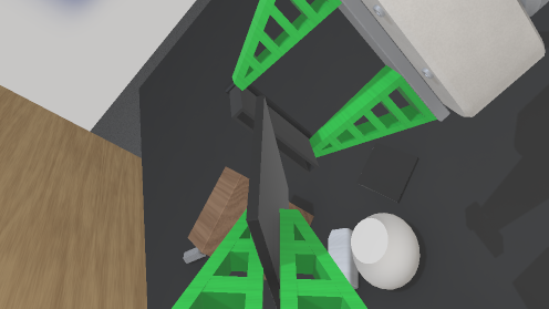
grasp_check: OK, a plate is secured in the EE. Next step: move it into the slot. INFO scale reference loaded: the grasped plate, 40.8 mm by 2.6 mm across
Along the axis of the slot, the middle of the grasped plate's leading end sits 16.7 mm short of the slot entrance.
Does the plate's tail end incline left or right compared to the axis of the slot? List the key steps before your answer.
Leading end at [273, 145]
30 mm back along its center line: [272, 221]
If it were straight, that would be at [290, 216]
The difference has a component of 18.4 px left
At about 3.75 px/mm, that's 18.4 / 3.75 = 4.9 mm
Its tail end leans asin(4.9 / 30) = 9° that way, so its leading end points right
=> left
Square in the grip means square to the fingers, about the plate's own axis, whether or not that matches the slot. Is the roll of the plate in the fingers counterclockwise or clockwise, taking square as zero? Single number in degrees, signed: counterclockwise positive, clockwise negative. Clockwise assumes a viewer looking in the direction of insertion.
12
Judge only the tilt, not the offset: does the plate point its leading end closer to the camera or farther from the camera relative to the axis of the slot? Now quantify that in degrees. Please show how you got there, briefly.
If it were straight, the plate would be seen about 39° from end-on
It's seen about 41° from end-on
Its tail end leans 41 - 39 = 2° farther from the camera, so its leading end points closer to the camera
=> 2 degrees closer
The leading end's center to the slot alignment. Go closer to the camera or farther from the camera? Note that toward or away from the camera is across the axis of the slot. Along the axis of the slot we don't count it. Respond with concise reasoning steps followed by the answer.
Leading end at [273, 145], slot at [277, 143]
Gap along the axis ≈ 16.7 mm
Pushed straight in, it lands at [266, 117]
Its miss has a component of 28.2 px closer to the camera
Scale that way ≈ 2.12 px/mm
Offset = 28.2 / 2.12 = 13.3 mm
=> farther
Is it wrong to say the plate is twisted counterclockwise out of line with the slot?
Yes
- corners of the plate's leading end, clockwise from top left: [256, 96], [264, 94], [288, 187], [281, 188]
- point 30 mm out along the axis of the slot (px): [292, 202]
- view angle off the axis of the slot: 39 degrees
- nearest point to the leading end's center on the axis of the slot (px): [285, 173]
